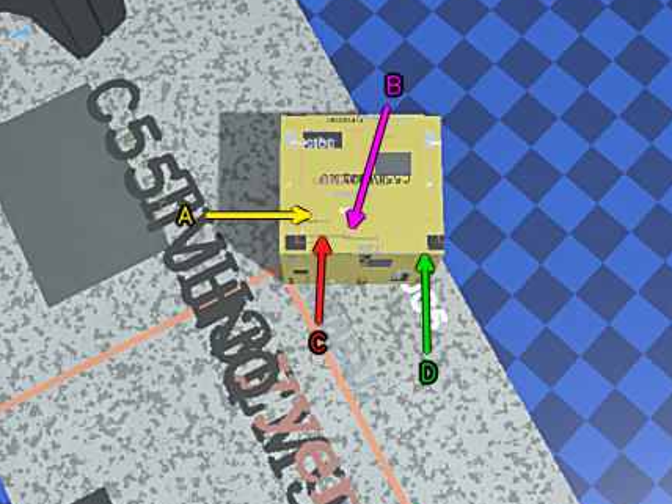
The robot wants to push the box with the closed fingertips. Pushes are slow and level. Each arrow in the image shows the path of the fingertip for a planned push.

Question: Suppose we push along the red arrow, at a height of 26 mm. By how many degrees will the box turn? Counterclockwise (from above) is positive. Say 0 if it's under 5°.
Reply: -24
